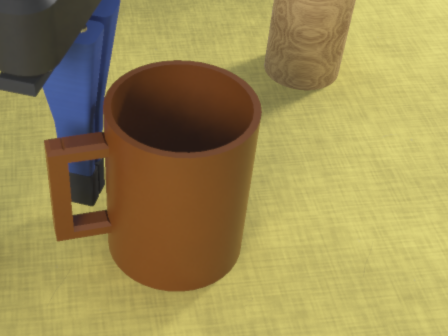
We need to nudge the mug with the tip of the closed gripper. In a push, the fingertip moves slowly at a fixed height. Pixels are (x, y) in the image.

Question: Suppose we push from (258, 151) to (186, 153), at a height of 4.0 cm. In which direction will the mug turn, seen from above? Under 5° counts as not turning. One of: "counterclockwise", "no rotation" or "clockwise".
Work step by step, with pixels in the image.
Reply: In the image, it goes mostly left.
The center of mass is at (165, 188).
The push's line passes above the center of mass.
Pushing left, above the center of mass, turns it counterclockwise.
Answer: counterclockwise
